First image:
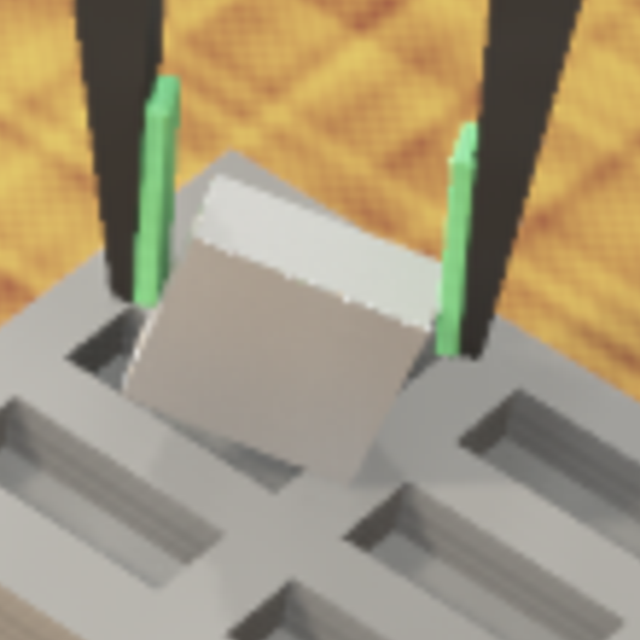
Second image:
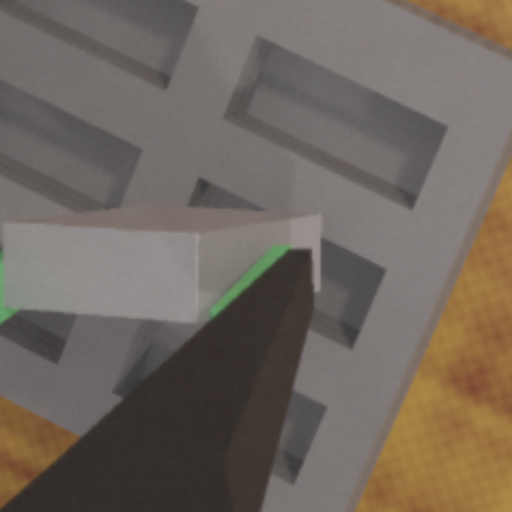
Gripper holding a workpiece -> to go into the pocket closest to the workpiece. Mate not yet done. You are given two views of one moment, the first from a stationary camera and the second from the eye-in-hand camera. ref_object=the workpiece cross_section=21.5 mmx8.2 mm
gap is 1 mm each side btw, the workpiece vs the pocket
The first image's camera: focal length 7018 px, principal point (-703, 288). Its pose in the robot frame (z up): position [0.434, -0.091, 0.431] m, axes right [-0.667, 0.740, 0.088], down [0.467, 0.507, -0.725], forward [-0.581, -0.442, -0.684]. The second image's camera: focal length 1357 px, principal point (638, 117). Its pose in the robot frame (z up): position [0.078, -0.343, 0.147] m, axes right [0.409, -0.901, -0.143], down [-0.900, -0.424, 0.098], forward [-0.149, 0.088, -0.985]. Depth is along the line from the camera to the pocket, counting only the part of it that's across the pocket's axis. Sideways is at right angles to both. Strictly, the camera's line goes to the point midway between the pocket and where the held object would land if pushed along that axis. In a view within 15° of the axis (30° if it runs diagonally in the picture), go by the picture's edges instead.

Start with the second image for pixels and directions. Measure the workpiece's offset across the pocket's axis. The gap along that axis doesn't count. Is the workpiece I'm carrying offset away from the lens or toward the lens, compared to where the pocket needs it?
It's offset away from the lens.

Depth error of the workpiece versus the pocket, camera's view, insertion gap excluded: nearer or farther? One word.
farther

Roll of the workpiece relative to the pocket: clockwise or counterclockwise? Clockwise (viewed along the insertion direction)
counterclockwise

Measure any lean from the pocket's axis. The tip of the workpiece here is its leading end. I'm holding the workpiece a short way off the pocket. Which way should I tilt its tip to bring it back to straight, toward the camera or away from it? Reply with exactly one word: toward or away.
away

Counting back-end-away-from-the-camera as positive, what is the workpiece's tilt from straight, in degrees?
6 degrees

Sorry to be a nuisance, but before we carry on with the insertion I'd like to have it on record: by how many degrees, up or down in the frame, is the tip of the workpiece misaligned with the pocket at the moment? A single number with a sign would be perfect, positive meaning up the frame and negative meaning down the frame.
-8°
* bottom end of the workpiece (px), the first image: (244, 409)
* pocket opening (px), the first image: (202, 398)
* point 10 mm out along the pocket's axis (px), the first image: (222, 316)
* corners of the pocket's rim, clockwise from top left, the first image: (63, 357), (131, 304), (342, 439), (275, 494)
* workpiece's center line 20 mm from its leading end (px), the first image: (315, 266)
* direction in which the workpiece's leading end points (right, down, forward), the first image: [-0.20, 0.62, 0.76]
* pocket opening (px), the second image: (275, 263)
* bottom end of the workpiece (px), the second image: (233, 246)
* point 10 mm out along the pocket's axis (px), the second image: (235, 283)
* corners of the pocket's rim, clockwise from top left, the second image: (198, 176), (387, 269), (351, 350), (166, 258)
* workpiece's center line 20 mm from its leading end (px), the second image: (112, 268)
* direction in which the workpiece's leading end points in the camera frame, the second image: [0.29, -0.01, 0.96]
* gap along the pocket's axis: 2.0 mm
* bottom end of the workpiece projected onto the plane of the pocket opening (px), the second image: (241, 243)
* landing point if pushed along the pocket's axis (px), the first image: (240, 425)

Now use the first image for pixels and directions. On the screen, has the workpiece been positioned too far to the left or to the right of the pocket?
It has been positioned too far to the right.

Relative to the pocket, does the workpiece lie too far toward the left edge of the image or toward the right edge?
It lies too far toward the right edge.
